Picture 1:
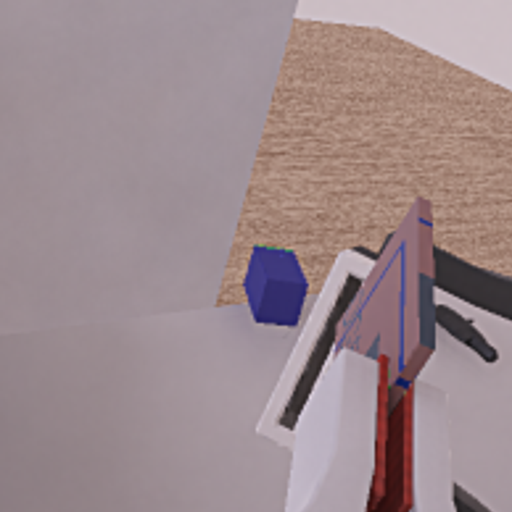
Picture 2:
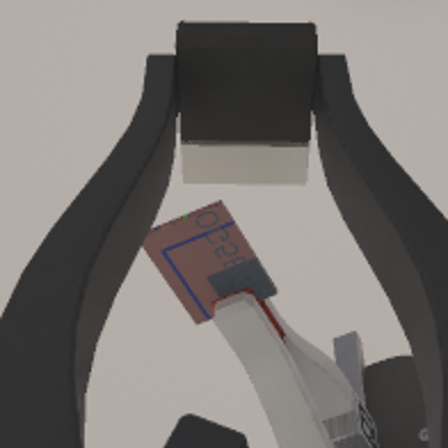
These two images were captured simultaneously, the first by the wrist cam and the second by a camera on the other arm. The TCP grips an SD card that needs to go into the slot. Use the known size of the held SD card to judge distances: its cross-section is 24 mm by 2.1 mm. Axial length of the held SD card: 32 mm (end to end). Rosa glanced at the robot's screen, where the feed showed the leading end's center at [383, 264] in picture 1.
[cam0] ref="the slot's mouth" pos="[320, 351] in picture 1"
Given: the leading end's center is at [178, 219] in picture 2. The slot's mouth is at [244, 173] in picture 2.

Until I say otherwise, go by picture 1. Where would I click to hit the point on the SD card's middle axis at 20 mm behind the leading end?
[378, 355]
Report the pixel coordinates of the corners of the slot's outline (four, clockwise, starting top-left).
[348, 273], [363, 280], [292, 431], [277, 424]
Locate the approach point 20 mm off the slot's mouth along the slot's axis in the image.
[305, 369]
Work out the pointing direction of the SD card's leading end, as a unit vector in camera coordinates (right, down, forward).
[-0.02, -0.39, 0.92]
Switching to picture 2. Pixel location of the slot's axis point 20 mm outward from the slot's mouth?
[244, 225]
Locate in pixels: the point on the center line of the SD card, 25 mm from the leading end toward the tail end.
[224, 289]
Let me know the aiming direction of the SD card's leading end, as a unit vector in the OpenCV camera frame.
[-0.46, -0.78, -0.43]
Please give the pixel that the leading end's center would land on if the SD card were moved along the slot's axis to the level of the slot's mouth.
[176, 182]
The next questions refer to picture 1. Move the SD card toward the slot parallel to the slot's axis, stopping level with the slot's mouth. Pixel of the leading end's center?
[387, 260]
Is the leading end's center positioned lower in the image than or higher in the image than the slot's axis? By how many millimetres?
higher, 14 mm
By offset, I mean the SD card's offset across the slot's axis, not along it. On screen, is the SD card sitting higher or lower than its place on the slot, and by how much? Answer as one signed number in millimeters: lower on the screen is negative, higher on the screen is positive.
+14 mm
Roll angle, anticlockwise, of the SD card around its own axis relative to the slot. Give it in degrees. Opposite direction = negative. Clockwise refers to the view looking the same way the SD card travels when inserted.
-4
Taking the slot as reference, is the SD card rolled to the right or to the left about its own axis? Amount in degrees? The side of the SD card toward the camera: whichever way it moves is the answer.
right, 4 degrees
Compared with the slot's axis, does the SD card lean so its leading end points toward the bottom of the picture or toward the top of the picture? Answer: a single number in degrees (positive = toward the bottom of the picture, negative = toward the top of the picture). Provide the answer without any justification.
-31
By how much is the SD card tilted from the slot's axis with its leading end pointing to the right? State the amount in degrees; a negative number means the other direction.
-1
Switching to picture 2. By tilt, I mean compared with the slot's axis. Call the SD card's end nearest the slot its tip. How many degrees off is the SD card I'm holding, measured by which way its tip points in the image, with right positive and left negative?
-27°
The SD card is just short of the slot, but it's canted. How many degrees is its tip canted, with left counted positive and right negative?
+27°
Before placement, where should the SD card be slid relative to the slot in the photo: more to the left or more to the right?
It should be slid more to the right.
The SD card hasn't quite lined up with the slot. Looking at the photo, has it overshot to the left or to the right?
It has overshot to the left.
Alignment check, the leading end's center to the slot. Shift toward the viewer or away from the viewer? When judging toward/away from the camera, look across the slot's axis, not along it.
away
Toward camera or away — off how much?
2 mm toward the camera.
